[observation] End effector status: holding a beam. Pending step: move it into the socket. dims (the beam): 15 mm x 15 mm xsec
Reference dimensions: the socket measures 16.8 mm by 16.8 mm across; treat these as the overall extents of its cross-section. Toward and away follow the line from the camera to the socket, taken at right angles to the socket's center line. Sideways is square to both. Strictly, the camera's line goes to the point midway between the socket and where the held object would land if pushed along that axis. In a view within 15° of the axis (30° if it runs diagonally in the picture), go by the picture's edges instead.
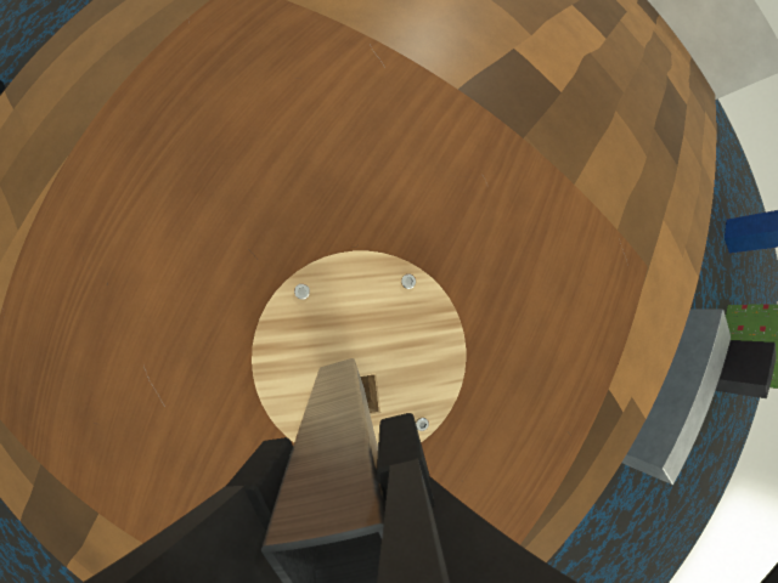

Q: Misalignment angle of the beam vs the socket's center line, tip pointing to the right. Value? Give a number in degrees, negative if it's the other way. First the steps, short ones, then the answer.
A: Tip at [341, 380]
50 mm back along its center line: [341, 428]
If it were straight, that would be at [361, 424]
The difference has a component of 19.9 px to the left
At about 3.9 px/mm, that's 19.9 / 3.9 = 5.1 mm
Its back end leans asin(5.1 / 50) = 6° that way, so its tip points to the right
Final answer: 6
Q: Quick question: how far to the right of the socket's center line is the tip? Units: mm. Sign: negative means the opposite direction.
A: -2.8
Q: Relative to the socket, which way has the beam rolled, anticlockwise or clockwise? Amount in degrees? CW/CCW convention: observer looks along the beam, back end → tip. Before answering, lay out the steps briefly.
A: Across its tip, its midline runs from [324, 385] to [359, 374]
Matched to the socket, that would run from [323, 382] to [360, 378]
So it's rolled about 10° anticlockwise
Final answer: anticlockwise, 10°
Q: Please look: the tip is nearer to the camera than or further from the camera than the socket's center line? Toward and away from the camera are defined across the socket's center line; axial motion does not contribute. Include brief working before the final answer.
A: Tip at [341, 380], socket at [357, 396]
Gap along the axis ≈ 4.1 mm
Pushed straight in, it lands at [340, 377]
Its miss has a component of 24.1 px nearer to the camera
Scale that way ≈ 2.3 px/mm
Offset = 24.1 / 2.3 = 10.5 mm
Final answer: nearer
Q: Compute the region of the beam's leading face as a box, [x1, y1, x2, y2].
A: [318, 357, 365, 402]
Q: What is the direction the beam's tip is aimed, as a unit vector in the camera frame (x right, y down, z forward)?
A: [-0.13, 0.02, 0.99]
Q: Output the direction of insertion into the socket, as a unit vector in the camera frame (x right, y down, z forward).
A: [-0.24, 0.03, 0.97]
